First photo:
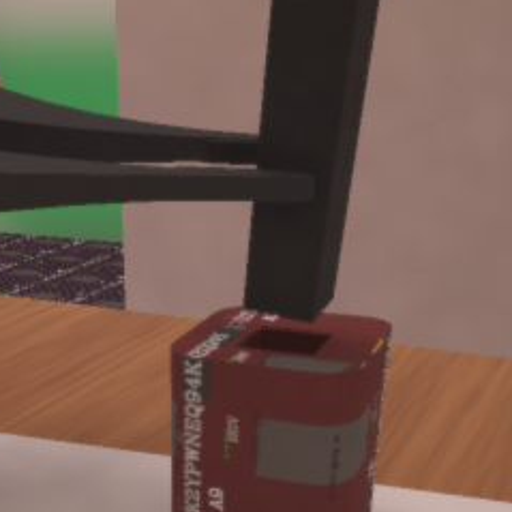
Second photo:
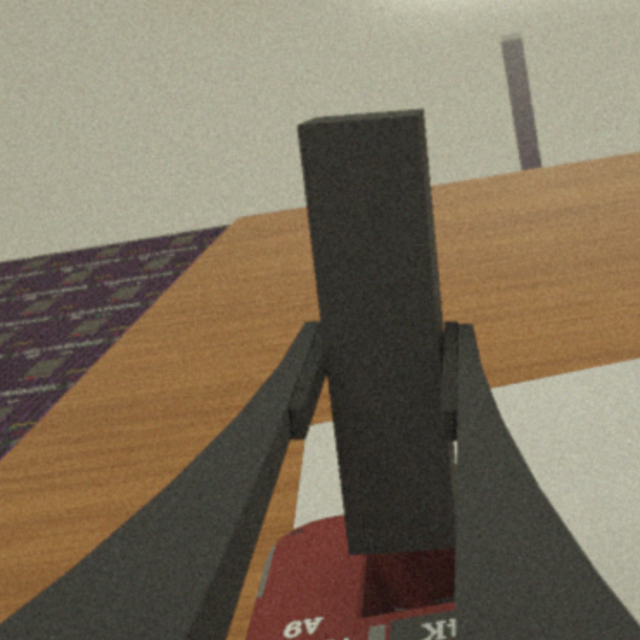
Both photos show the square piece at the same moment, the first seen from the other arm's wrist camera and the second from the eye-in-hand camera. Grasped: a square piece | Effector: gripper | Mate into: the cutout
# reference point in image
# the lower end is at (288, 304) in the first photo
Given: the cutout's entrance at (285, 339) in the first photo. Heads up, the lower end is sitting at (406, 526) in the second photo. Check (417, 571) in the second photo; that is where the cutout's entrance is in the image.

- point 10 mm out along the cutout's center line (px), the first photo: (287, 299)
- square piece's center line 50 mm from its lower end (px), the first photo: (316, 78)
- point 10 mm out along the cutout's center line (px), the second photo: (406, 521)
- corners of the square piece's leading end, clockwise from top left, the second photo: (361, 506), (459, 499), (457, 548), (348, 555)
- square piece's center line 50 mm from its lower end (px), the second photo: (376, 233)
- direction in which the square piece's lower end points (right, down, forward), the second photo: [0.08, 0.97, 0.24]
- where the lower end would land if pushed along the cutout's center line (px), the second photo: (417, 570)
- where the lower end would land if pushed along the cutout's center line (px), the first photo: (286, 339)

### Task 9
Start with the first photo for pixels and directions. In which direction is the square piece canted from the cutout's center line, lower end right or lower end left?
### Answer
left

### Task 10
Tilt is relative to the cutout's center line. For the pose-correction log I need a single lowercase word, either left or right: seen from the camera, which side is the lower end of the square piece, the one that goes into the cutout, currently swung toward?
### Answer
left

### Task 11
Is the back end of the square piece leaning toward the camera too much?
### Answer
Yes

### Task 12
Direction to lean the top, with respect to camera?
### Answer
Away from the camera.

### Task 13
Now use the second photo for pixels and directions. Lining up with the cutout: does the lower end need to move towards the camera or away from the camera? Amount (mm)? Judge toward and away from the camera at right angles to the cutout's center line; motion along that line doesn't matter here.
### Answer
0 mm

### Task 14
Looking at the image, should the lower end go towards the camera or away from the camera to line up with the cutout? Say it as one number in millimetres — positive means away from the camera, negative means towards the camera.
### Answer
0

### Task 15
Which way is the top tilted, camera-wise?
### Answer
Away from the camera.

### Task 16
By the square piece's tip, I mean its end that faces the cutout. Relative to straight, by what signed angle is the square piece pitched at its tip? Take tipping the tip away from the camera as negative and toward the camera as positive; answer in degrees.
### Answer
+4°
